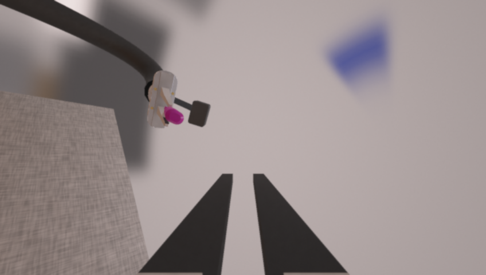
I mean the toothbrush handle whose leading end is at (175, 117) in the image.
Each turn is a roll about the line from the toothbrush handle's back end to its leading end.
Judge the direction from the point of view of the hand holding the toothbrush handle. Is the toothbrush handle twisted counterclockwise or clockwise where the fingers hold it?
Counterclockwise
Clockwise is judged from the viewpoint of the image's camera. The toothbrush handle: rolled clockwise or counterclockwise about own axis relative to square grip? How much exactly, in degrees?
Clockwise, 15°
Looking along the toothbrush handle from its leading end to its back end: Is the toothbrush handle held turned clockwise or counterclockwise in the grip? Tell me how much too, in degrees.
Clockwise, 15°
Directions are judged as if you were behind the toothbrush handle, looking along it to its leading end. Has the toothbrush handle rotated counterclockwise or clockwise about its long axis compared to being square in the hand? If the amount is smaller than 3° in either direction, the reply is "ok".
Counterclockwise
